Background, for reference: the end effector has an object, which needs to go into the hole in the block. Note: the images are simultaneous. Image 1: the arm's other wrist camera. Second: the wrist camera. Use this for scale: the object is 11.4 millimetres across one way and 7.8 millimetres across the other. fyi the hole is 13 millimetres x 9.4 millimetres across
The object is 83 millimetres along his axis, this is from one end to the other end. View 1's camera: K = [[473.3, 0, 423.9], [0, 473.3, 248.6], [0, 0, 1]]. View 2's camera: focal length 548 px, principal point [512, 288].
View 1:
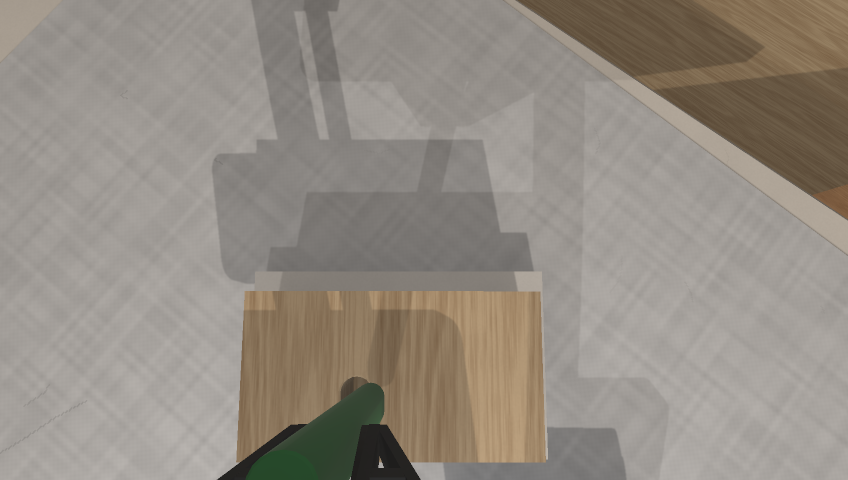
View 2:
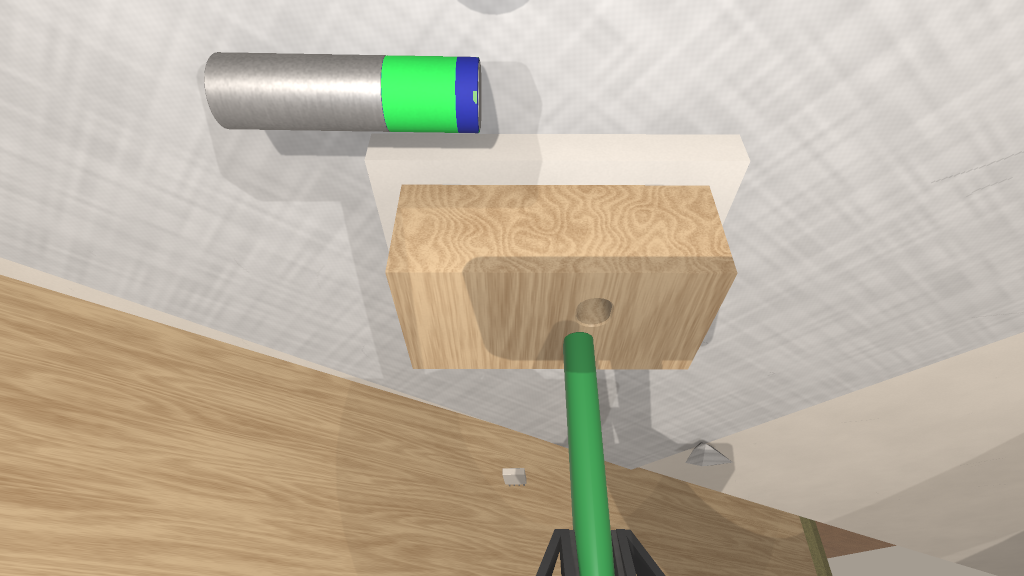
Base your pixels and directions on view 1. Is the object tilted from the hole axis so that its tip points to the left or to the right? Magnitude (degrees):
0°
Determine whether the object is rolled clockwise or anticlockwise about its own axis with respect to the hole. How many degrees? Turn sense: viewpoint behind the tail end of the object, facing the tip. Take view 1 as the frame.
0°
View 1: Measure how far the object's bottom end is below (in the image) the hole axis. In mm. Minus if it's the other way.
0
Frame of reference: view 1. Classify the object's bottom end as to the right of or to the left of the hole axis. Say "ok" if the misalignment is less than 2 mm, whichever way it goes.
right
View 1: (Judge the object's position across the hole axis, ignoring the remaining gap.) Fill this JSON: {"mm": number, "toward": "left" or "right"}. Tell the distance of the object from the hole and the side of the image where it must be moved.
{"mm": 5, "toward": "left"}
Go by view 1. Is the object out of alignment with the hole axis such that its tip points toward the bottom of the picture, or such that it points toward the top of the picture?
down
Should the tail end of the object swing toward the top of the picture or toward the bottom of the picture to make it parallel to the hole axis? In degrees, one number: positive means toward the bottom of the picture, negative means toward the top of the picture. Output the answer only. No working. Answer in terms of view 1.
3
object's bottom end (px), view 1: [370, 404]
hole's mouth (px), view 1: [356, 399]
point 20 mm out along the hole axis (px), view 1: [344, 414]
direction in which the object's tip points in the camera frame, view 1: [0.00, 0.19, 0.98]
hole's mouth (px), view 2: [594, 313]
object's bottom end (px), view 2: [577, 341]
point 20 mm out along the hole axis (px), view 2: [601, 376]
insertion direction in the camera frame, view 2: [0.00, -0.79, 0.61]
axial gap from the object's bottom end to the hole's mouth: 9 mm
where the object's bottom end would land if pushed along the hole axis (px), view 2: [575, 313]
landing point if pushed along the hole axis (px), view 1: [373, 398]
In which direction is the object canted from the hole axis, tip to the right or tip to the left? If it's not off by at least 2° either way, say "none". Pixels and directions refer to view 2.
none
